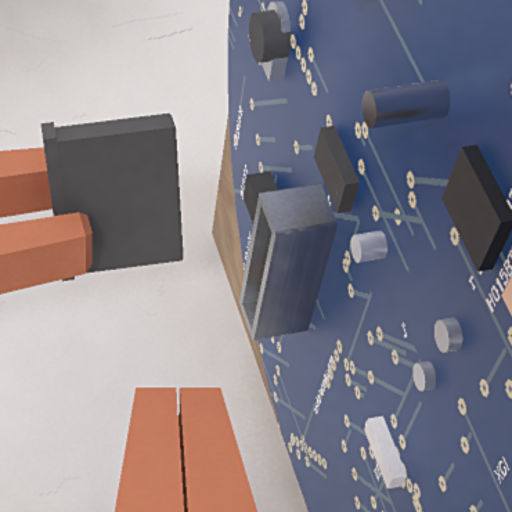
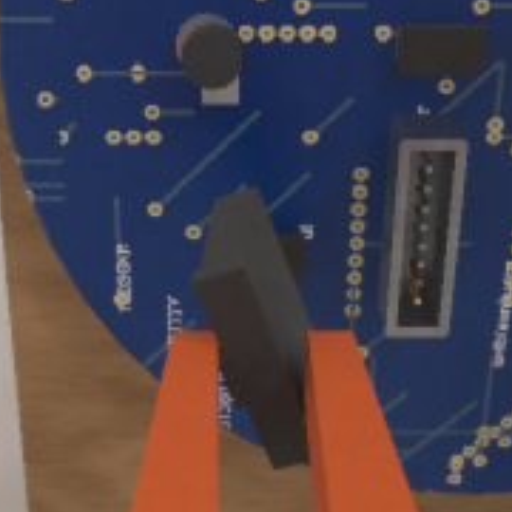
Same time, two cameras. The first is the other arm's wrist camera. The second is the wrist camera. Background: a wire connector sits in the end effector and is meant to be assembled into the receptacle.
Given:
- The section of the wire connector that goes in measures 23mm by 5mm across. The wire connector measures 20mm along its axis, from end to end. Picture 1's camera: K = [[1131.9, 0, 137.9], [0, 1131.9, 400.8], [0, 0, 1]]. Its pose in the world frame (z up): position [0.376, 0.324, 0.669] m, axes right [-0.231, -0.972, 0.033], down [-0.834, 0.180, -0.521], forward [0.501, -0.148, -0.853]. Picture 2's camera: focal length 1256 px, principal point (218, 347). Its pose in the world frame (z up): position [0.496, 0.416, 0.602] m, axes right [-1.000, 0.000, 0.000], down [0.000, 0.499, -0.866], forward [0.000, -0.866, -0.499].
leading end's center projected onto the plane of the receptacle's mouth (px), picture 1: (221, 182)
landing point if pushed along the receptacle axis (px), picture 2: (268, 250)
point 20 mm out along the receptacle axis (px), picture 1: (123, 293)
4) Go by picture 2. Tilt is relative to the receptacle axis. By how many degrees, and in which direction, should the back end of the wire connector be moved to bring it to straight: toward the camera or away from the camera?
2°, toward the camera
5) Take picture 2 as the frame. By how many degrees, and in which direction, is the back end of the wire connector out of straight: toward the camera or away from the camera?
2°, away from the camera
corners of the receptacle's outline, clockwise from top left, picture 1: (261, 204), (271, 233), (251, 330), (242, 303)
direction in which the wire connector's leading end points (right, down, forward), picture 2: [0.09, -0.55, 0.83]
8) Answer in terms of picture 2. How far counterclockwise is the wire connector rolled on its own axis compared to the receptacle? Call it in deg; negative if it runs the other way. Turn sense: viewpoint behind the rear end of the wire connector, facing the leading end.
20
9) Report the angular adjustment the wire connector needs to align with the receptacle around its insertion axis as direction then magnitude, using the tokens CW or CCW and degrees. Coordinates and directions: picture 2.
CW 20
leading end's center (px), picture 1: (177, 188)
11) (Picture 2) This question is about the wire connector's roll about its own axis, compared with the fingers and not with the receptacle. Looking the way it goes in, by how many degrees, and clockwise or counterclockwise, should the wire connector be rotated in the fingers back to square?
It should be rotated 21° clockwise back to square.
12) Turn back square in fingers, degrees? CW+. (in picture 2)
+21°
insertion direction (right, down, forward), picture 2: [0.00, -0.50, 0.87]
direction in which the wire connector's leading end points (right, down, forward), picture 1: [0.99, -0.13, 0.05]
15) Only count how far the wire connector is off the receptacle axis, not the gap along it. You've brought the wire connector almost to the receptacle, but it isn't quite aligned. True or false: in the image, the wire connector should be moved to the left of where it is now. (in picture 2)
False
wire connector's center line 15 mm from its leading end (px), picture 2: (262, 349)
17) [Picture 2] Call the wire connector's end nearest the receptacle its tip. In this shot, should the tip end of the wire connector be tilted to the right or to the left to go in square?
It should be tilted to the left.
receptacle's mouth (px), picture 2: (425, 242)
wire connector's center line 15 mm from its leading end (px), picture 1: (81, 201)
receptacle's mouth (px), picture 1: (256, 270)
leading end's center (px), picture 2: (270, 277)
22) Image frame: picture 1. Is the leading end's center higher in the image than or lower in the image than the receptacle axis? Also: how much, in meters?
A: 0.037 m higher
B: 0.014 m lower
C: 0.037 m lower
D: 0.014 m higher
D
